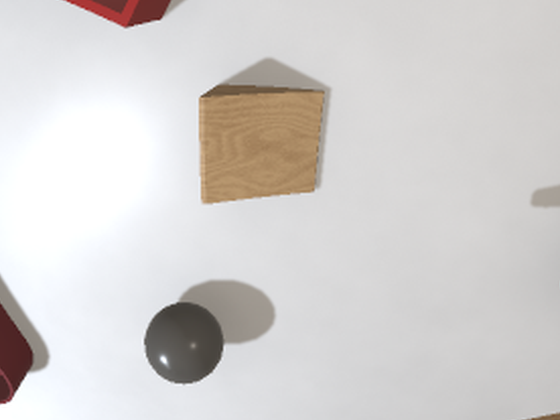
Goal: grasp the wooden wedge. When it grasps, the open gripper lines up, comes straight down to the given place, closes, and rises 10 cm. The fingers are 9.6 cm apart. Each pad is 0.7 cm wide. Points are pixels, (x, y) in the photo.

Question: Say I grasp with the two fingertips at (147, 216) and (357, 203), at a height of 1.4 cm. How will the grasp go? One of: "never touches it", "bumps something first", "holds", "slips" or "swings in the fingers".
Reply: never touches it
